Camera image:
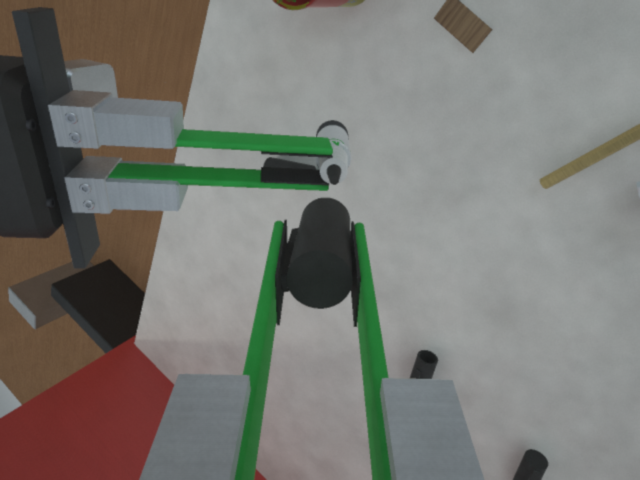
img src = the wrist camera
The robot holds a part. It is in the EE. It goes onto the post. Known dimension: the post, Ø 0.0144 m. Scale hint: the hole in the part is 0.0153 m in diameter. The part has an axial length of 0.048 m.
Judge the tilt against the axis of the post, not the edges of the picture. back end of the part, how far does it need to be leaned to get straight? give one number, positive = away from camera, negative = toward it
+7.3°
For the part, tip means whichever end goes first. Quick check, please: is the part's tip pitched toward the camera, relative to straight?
No
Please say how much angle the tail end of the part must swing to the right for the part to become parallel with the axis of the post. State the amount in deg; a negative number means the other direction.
2.1
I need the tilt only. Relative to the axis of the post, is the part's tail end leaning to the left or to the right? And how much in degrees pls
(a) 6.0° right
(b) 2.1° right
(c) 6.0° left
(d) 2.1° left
d
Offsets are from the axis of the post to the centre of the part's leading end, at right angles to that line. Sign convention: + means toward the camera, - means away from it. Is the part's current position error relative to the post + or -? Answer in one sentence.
The error is -.
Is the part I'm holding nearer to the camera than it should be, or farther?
It's farther than it should be.
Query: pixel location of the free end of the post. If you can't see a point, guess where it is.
(334, 180)
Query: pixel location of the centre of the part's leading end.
(325, 220)
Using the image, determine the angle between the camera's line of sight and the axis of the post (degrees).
23.1°
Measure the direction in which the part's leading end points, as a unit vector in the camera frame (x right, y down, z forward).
[0.05, -0.40, 0.91]
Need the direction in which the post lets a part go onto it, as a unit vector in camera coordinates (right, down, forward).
[0.01, -0.51, 0.86]
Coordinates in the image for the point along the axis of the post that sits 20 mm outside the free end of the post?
(335, 199)
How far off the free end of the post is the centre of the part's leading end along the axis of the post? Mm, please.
32.0 mm
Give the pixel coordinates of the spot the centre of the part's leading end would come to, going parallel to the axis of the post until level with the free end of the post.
(325, 186)
